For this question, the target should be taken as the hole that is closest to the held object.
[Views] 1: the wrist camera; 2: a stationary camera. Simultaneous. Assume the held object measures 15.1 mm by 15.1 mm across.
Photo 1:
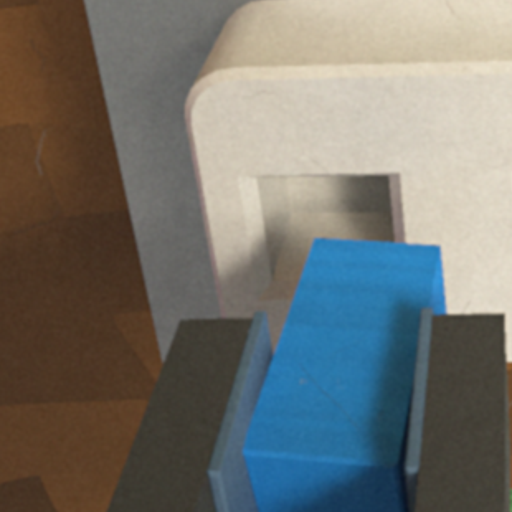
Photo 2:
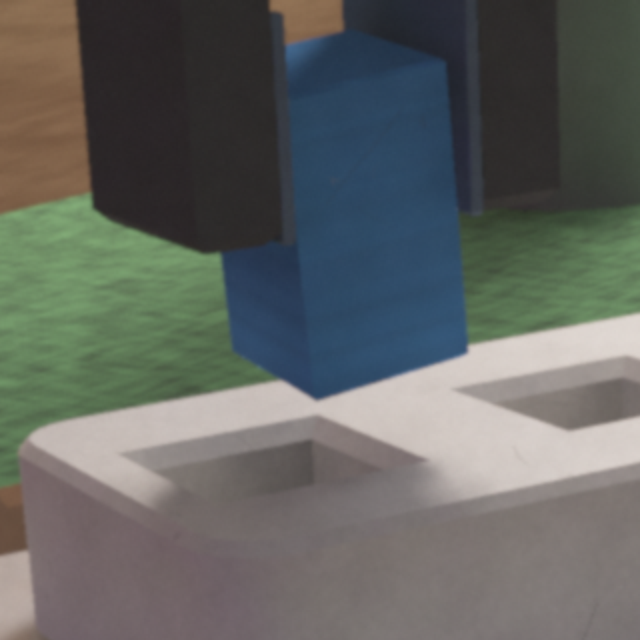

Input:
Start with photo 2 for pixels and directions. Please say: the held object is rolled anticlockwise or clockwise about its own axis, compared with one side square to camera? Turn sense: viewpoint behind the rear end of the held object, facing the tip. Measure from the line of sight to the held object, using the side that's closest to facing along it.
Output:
Anticlockwise
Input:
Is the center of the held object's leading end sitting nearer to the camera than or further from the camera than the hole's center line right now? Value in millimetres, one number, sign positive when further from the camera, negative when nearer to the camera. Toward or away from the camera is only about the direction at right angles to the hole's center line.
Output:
3.6
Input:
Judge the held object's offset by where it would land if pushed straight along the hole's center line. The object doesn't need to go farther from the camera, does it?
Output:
No, it doesn't.
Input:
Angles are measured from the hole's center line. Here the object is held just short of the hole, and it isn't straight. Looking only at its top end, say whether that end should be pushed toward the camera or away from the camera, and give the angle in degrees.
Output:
Away from the camera, 8°
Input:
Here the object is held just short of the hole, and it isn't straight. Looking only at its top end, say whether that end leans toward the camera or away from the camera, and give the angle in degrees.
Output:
Toward the camera, 8°
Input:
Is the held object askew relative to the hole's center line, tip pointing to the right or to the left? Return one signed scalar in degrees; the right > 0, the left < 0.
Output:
3
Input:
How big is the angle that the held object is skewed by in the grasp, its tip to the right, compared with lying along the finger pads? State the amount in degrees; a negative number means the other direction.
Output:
6
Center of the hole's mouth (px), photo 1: (326, 238)
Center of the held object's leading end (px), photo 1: (383, 283)
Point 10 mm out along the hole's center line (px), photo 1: (312, 298)
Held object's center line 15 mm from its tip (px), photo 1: (354, 400)
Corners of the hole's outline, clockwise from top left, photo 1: (253, 186), (387, 183), (396, 287), (269, 290)
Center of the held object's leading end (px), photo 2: (349, 355)
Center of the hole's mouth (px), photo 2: (270, 456)
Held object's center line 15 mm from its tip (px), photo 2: (332, 189)
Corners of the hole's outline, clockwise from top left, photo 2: (141, 454), (310, 421), (403, 459), (225, 496)
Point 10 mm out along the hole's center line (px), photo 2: (262, 343)
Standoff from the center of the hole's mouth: 7.7 mm
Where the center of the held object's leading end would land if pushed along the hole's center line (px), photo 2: (354, 440)
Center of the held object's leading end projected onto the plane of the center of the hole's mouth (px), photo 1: (390, 238)
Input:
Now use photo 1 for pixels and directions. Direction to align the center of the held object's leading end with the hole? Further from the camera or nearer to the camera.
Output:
Further
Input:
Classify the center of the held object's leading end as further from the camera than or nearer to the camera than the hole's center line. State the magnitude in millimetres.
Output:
1.8 mm nearer
